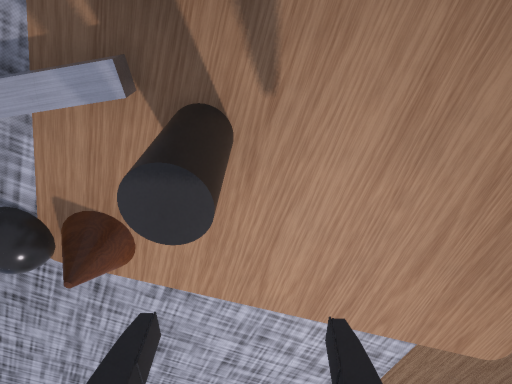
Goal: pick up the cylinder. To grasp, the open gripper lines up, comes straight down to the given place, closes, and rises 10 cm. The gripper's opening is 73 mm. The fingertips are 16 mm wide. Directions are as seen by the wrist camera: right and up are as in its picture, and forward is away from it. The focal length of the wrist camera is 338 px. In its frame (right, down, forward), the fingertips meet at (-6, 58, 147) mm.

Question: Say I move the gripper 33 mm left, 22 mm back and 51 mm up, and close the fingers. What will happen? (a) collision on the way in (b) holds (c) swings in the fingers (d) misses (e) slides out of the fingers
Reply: d

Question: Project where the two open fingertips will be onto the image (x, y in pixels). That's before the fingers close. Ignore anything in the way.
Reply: (54, 208) and (250, 212)
